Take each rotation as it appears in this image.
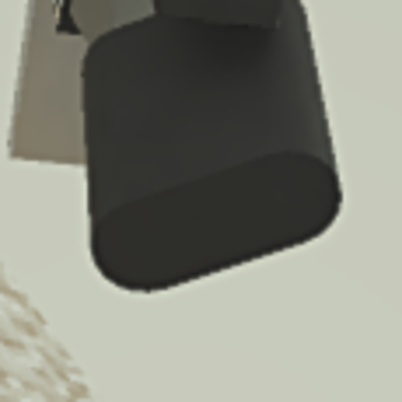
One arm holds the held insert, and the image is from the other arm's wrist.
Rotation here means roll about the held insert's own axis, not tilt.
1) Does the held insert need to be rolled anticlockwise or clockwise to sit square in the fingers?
Clockwise
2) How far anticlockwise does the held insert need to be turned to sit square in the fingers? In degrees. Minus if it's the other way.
-30
